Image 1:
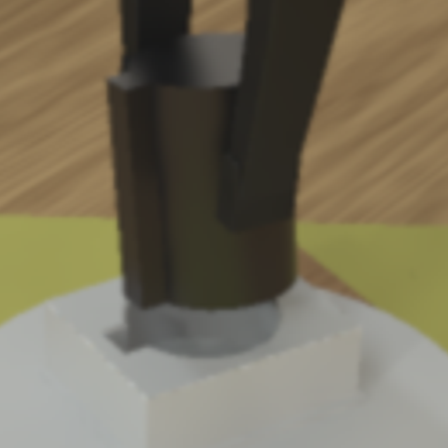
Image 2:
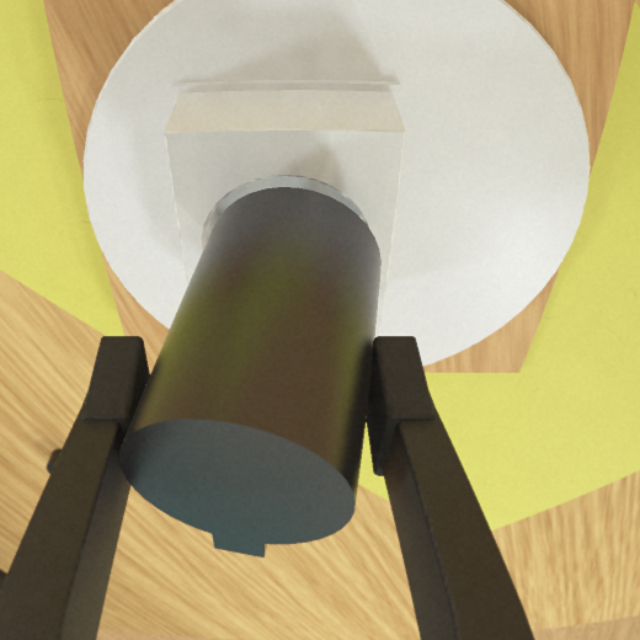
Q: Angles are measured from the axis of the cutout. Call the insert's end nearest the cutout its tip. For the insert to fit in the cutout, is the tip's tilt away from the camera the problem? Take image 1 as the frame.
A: No
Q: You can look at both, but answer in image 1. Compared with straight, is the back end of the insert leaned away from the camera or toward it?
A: Away from the camera
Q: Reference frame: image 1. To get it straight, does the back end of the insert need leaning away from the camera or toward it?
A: Toward the camera
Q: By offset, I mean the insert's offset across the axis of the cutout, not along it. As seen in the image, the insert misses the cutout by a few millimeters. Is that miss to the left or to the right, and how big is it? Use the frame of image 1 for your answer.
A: To the right, 5.0 mm
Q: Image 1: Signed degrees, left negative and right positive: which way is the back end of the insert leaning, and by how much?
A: -5°
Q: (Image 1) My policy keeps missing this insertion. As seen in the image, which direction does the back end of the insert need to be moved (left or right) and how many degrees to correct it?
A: Right, 5 degrees
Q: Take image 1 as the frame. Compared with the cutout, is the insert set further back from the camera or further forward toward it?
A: Further back
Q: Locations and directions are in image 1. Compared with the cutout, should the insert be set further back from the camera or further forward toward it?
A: Further forward
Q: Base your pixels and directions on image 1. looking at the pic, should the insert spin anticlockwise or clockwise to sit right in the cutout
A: anticlockwise
